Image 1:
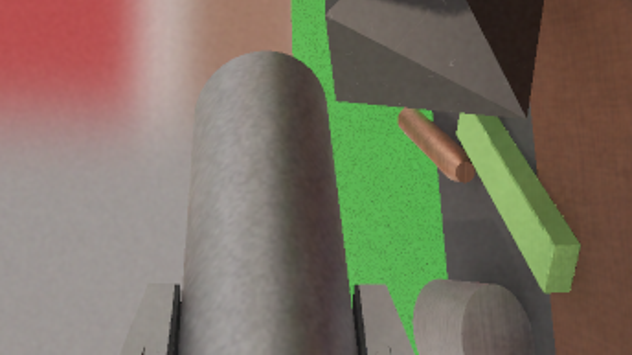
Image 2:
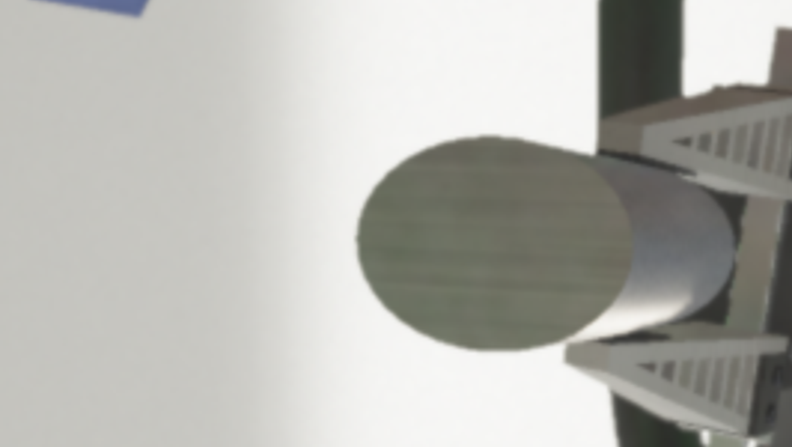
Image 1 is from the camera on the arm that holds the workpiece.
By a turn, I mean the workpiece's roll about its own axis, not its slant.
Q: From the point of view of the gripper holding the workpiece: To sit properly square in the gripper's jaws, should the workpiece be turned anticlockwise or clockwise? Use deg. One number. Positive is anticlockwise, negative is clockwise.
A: 6.2
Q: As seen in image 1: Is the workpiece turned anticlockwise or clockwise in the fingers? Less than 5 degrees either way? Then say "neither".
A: clockwise
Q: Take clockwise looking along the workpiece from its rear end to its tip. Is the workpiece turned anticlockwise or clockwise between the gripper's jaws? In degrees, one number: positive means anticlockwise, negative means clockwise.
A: -6.2
